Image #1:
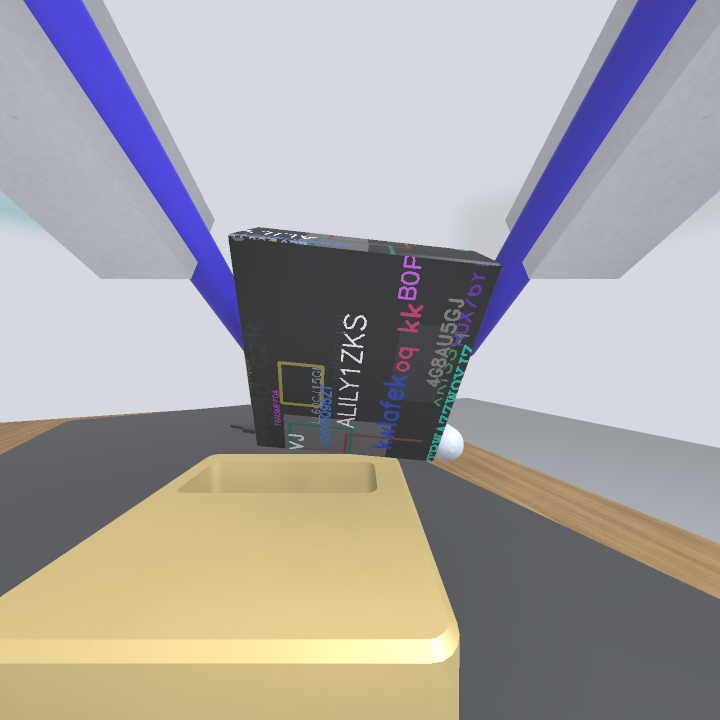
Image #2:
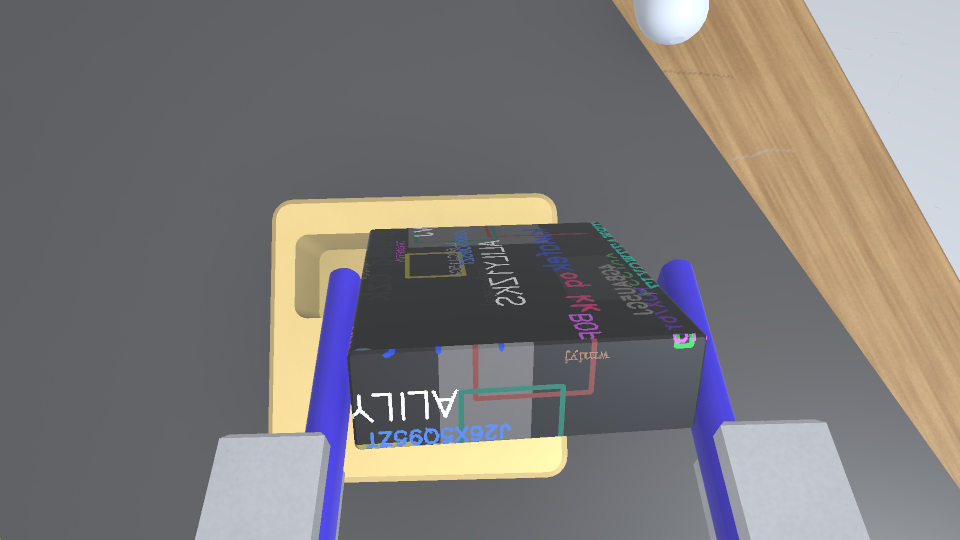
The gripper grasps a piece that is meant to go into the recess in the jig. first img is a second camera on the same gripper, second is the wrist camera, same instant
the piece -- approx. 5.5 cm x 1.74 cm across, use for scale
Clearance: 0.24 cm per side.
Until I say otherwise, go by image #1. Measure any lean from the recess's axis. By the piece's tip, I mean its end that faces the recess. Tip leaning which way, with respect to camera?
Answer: Away from the camera.

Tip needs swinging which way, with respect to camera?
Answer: Toward the camera.

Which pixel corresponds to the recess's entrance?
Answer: [285, 475]

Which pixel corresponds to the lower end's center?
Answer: [347, 433]

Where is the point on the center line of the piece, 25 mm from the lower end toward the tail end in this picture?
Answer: [354, 371]

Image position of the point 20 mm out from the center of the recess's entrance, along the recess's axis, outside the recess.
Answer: [285, 415]

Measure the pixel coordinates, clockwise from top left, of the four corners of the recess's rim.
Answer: [172, 492], [214, 462], [374, 462], [378, 492]

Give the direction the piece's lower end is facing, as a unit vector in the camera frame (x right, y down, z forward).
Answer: [-0.10, 0.86, 0.51]

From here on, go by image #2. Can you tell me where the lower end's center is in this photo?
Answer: [486, 259]

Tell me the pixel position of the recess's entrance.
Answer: [408, 273]

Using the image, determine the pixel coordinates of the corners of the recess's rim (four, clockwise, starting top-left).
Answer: [295, 234], [521, 228], [524, 312], [294, 318]

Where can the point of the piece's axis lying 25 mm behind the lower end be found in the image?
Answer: [501, 302]

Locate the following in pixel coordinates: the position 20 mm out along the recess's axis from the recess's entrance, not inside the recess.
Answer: [398, 262]

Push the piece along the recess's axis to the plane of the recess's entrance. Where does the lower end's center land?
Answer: [486, 267]

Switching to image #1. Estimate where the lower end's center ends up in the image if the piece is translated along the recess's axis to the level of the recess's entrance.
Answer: [347, 474]

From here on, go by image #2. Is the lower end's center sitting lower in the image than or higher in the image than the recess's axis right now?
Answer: Higher

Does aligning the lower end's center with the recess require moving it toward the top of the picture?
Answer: No
